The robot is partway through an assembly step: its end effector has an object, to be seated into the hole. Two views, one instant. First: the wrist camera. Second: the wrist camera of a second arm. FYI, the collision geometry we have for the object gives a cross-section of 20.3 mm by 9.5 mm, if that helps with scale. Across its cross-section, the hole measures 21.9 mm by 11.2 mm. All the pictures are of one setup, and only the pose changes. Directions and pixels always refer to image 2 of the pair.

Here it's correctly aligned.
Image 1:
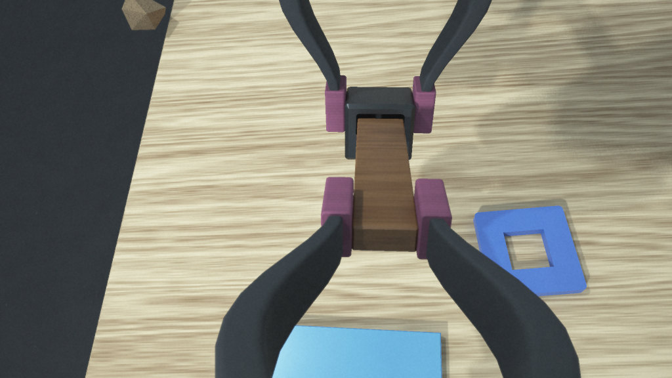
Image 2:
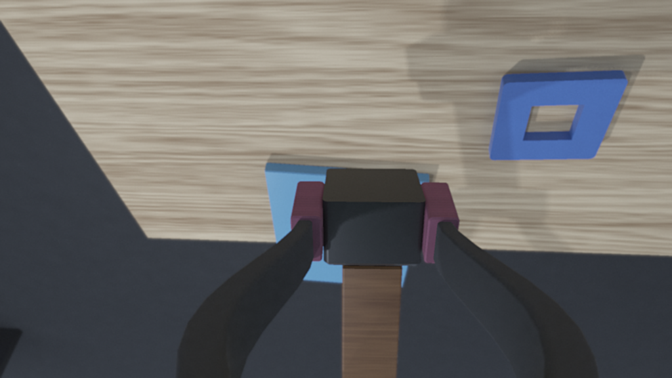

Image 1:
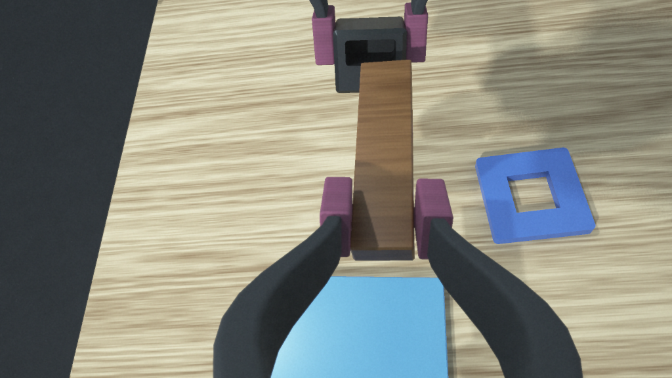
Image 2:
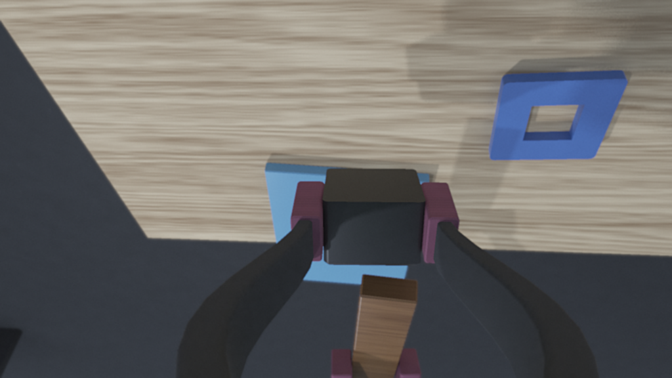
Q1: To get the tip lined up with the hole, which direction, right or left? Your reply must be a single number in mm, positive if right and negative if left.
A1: -6.4
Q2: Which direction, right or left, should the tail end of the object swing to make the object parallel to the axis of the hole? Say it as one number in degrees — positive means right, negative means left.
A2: +4
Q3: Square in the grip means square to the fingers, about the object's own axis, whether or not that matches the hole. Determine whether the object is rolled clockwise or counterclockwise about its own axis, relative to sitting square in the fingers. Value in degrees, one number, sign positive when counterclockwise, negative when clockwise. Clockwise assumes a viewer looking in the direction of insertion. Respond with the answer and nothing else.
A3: +7
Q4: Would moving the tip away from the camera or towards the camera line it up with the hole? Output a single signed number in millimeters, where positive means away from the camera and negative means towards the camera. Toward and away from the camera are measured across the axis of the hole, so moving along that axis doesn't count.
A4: -2.7
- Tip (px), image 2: x=389, y=287
